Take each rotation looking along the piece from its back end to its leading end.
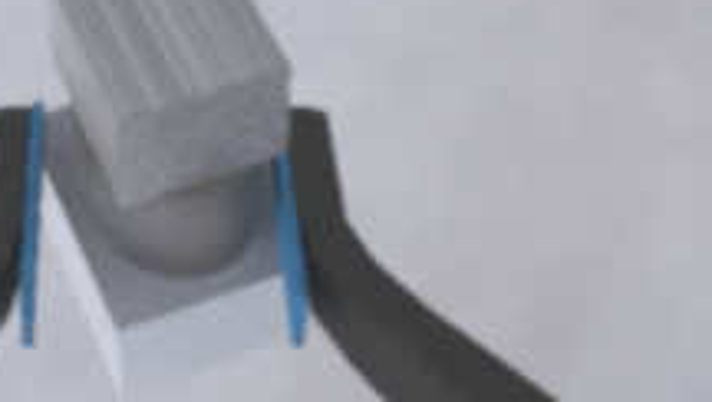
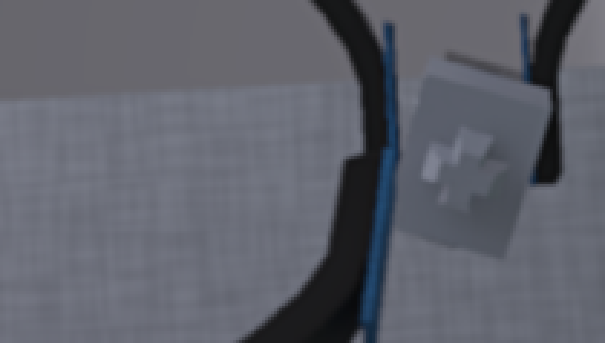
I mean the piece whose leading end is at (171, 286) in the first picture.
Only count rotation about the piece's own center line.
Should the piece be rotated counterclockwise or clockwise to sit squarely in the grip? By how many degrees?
clockwise, 20.7 degrees
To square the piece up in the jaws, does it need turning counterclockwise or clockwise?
clockwise
